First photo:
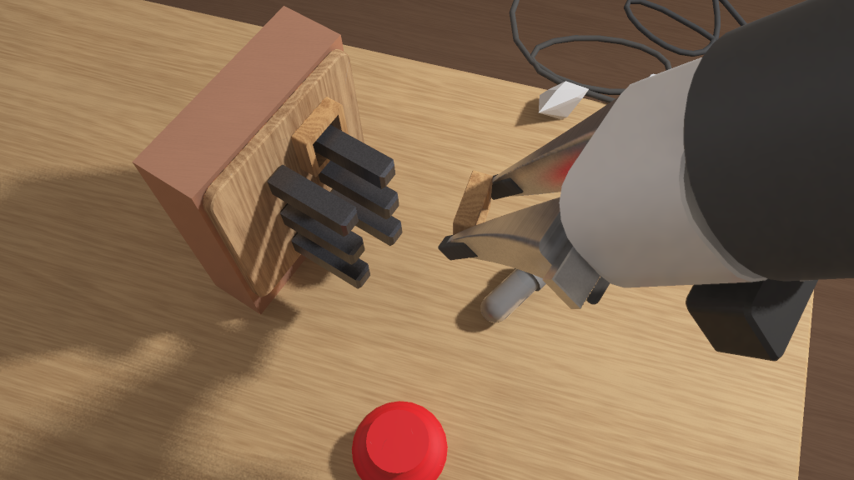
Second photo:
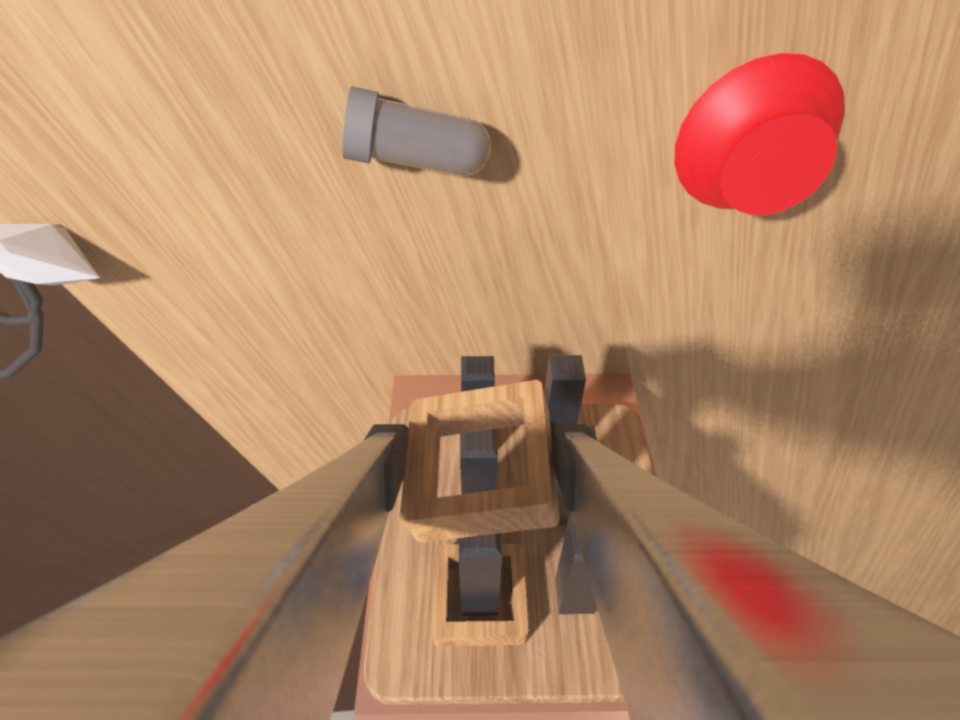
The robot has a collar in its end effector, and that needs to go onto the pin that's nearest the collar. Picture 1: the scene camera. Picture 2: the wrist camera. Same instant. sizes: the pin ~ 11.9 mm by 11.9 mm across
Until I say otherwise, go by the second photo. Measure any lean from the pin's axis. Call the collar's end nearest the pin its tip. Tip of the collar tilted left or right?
Right
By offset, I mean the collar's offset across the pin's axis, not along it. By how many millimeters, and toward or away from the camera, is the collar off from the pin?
7.1 mm toward the camera.
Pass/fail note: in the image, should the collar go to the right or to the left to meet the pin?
To the left
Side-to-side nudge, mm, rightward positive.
-1.3 mm
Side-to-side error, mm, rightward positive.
1.3 mm
